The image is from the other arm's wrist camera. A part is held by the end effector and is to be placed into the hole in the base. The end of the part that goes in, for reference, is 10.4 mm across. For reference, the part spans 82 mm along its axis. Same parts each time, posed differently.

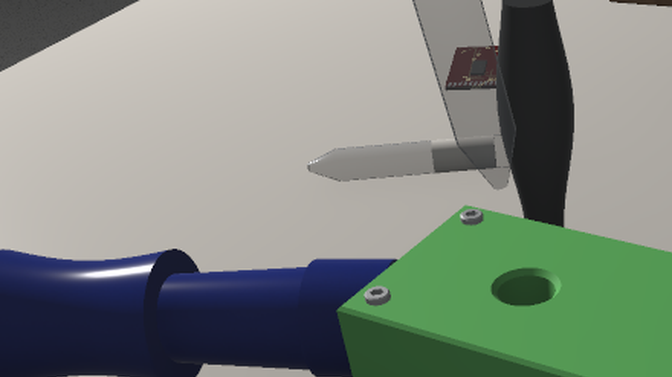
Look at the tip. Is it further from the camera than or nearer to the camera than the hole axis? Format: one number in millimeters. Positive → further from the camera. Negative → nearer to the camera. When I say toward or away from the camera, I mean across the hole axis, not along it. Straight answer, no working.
2.2

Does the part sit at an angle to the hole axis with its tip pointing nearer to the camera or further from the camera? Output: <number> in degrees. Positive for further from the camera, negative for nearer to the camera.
-3

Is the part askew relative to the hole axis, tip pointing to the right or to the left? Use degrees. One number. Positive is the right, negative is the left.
9

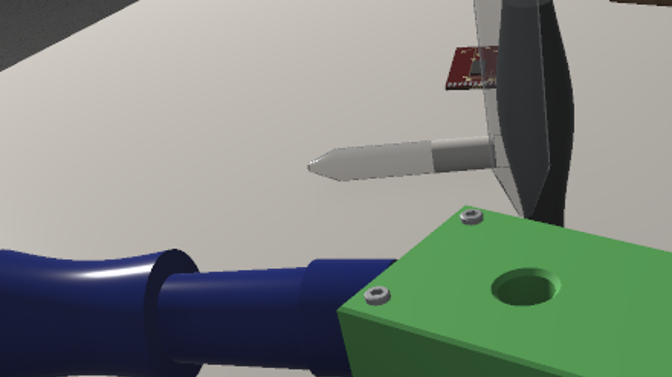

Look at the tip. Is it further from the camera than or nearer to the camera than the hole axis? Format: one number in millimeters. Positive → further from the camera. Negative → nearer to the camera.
7.2

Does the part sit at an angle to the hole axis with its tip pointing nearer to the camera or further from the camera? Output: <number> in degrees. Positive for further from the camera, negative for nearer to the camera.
0

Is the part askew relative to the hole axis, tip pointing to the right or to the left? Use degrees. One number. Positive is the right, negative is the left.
0

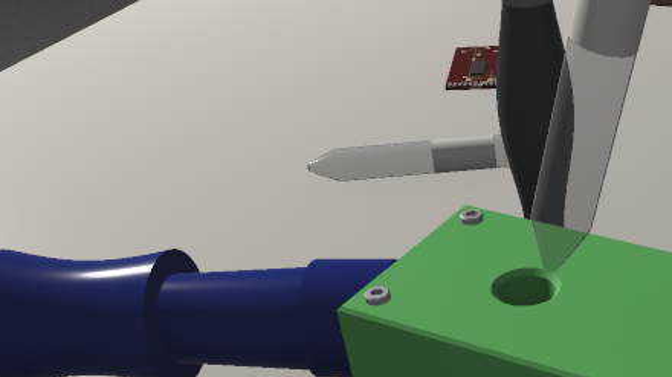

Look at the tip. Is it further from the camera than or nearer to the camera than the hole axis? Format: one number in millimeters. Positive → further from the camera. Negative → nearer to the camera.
-8.7

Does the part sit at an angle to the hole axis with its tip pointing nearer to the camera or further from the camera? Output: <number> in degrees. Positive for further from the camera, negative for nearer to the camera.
3

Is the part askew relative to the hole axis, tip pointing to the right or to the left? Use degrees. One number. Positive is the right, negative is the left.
-15

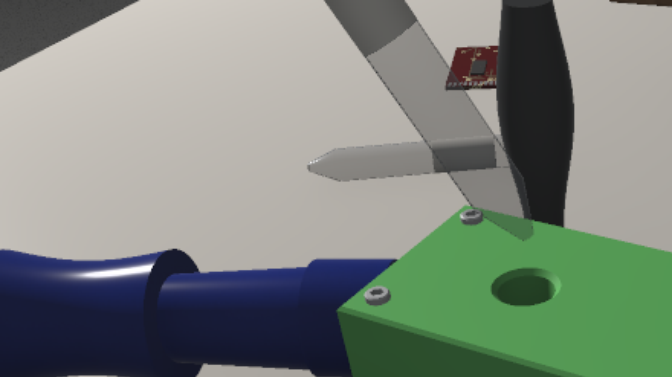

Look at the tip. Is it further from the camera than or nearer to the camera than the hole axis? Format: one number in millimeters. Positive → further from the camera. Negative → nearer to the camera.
1.4

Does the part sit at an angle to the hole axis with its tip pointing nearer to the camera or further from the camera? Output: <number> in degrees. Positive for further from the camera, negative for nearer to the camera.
-8

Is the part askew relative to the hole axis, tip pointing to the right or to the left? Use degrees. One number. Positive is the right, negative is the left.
28

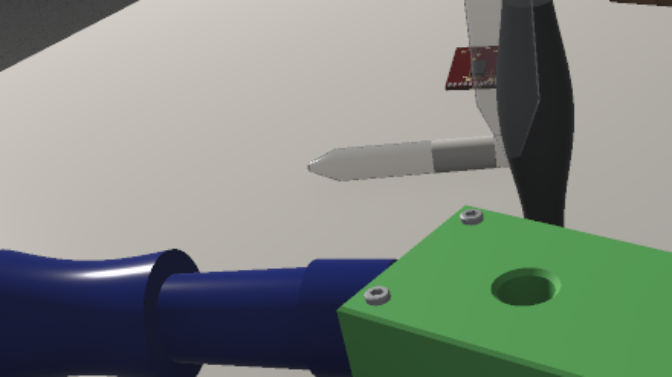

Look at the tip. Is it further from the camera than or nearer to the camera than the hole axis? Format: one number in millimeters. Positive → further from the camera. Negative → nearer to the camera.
0.0

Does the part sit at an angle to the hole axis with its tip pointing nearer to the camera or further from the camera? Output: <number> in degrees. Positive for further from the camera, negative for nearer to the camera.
0

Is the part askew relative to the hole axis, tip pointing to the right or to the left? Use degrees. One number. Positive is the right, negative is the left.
0

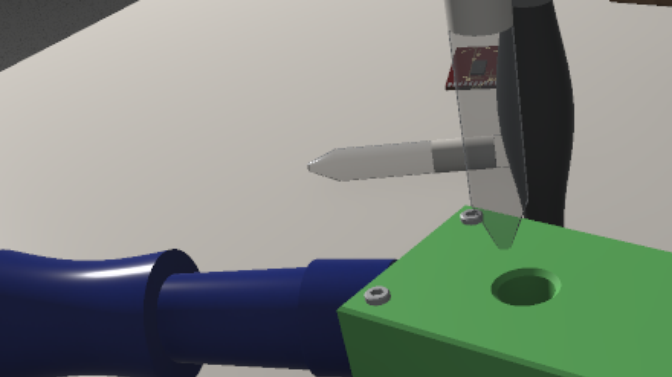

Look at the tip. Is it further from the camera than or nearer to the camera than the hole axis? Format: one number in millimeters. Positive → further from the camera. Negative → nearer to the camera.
4.4

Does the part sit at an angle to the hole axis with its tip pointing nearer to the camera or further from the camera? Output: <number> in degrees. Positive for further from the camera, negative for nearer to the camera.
0

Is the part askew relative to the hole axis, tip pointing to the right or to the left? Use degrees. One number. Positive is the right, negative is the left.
0

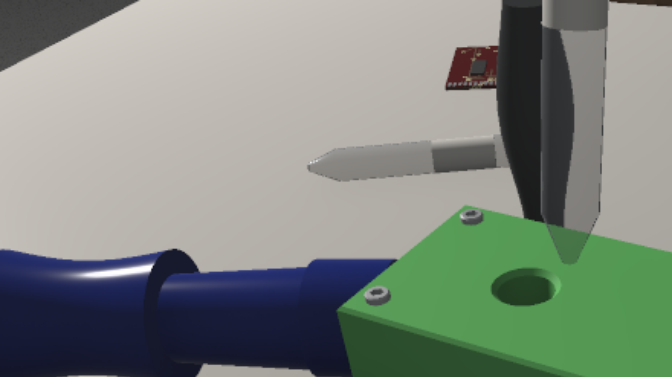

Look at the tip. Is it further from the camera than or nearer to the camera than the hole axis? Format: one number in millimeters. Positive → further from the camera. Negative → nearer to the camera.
-2.5

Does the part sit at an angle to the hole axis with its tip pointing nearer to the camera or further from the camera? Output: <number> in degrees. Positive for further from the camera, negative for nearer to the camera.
-9

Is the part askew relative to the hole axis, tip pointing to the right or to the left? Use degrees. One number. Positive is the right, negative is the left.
-5

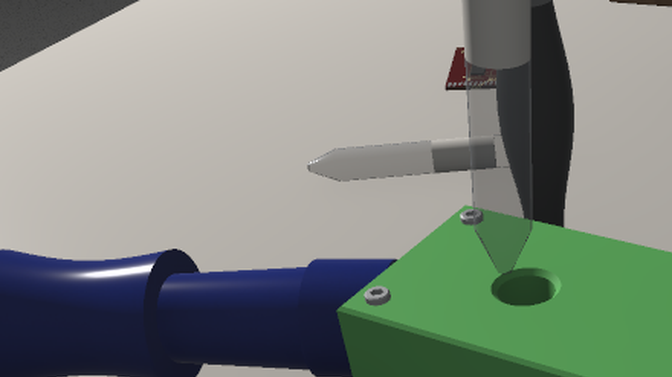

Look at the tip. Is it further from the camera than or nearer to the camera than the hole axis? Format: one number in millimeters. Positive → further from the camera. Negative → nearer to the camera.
1.7

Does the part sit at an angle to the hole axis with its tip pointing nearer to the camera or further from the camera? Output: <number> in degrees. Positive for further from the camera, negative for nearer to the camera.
2

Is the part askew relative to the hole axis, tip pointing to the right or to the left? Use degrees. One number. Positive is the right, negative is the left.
-4
